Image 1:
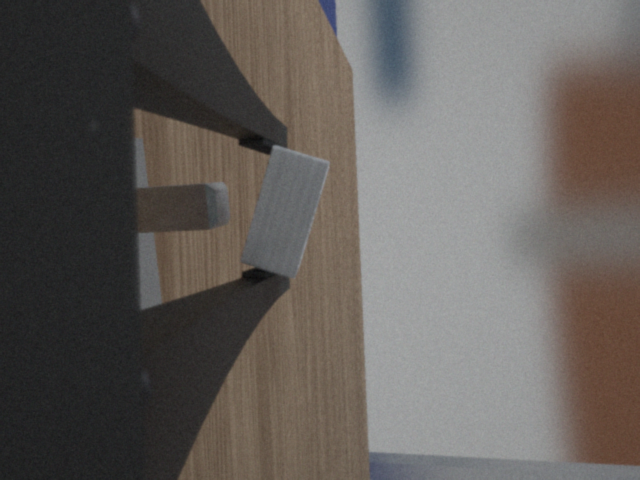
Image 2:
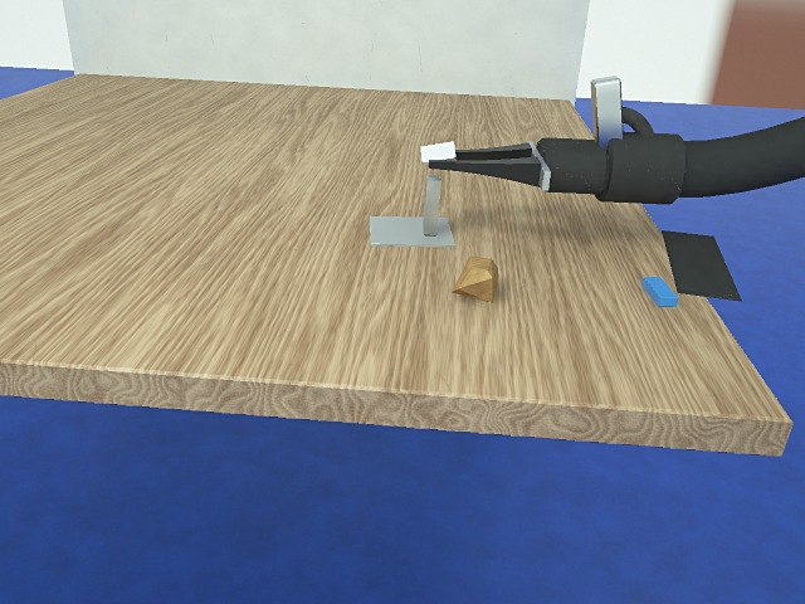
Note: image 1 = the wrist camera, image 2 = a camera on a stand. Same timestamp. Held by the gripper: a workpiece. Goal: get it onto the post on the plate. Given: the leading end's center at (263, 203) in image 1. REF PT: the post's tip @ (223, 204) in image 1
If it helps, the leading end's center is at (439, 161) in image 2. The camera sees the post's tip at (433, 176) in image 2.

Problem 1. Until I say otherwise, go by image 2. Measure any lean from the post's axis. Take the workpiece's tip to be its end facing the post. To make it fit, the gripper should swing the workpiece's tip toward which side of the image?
Left

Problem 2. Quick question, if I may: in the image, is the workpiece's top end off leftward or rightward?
It is off 12° leftward.

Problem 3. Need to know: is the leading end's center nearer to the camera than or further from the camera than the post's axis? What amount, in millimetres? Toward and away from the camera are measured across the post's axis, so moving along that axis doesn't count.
Further, 0.5 mm

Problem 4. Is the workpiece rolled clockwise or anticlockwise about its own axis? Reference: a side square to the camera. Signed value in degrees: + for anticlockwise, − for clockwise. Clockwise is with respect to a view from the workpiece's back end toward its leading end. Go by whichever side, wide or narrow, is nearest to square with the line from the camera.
0

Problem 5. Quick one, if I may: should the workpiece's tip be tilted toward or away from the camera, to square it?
Away

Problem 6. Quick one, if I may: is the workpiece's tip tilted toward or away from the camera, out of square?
Toward

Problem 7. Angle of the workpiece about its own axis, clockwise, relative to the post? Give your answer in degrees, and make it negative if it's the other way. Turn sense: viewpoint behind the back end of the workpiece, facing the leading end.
5
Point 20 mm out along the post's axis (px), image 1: (288, 200)
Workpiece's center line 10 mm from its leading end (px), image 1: (298, 213)
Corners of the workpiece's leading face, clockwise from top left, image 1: (273, 144), (283, 154), (256, 249), (239, 263)
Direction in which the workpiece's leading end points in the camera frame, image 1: [-0.96, -0.29, -0.01]
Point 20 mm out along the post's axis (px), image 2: (434, 155)
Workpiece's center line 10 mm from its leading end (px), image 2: (437, 150)
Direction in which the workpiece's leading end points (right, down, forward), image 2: [0.15, 0.98, 0.11]
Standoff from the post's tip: 14.0 mm
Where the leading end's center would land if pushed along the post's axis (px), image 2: (438, 176)
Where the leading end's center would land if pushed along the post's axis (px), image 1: (216, 206)

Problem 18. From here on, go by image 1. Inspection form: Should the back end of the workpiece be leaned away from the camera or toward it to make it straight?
The back end should be leaned 12° toward the camera.
